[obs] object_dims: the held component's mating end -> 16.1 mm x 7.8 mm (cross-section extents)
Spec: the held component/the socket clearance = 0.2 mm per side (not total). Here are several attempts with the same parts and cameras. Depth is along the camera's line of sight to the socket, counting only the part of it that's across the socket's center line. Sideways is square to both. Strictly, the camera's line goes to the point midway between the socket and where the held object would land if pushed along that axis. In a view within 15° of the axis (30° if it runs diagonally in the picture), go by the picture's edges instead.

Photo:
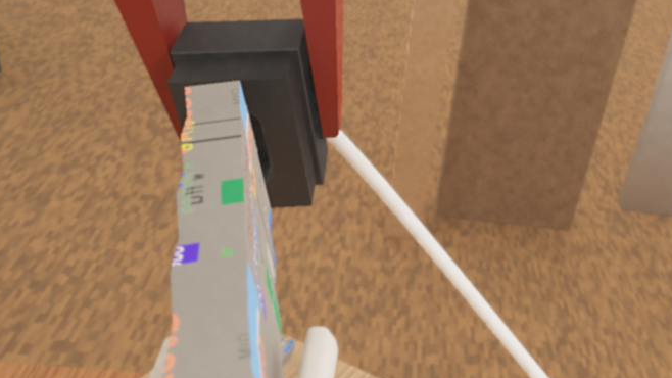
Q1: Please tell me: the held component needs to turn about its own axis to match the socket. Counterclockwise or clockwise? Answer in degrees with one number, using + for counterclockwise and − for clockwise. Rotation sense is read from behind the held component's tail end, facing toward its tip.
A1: 0
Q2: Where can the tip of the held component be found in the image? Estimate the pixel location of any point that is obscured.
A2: [230, 129]
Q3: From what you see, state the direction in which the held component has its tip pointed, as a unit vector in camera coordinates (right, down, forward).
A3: [-0.27, -0.63, 0.73]

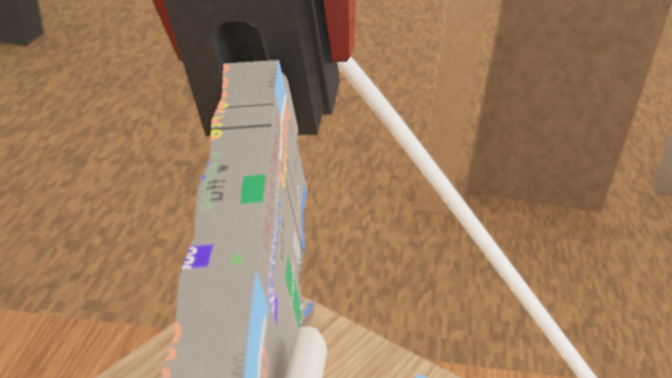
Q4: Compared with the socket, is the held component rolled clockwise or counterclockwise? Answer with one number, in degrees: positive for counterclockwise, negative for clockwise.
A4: 0
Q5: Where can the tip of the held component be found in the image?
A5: [271, 104]
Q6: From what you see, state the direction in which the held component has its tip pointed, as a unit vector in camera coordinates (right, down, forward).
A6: [-0.14, -0.71, 0.69]

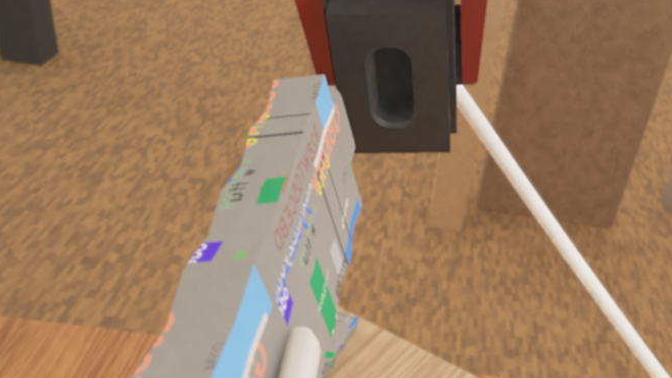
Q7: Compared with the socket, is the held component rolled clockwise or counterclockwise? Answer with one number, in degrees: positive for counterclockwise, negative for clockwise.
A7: 7
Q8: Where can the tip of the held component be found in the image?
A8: [329, 121]
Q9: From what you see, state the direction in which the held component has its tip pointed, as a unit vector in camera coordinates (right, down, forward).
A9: [0.00, -0.66, 0.75]

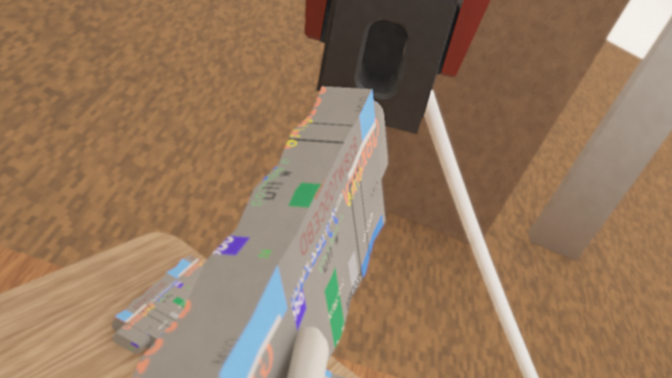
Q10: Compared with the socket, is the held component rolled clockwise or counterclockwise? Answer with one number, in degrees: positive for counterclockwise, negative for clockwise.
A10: 17
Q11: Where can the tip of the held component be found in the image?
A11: [367, 134]
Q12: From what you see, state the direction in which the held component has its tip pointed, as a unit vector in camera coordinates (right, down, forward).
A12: [0.11, -0.62, 0.77]

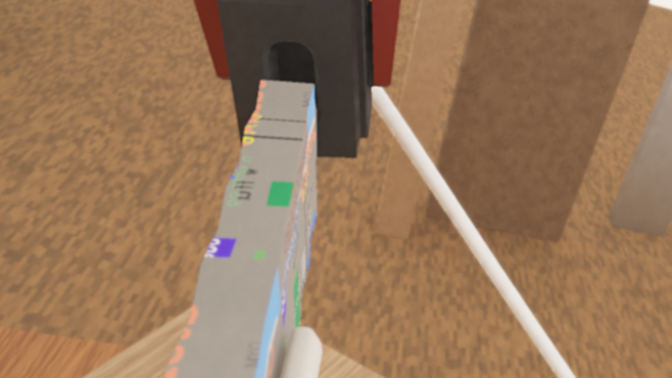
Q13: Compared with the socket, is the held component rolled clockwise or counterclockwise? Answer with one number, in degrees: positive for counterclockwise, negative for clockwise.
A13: -3
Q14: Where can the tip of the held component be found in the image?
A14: [296, 127]
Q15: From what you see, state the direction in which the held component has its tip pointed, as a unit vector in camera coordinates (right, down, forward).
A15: [-0.09, -0.64, 0.76]
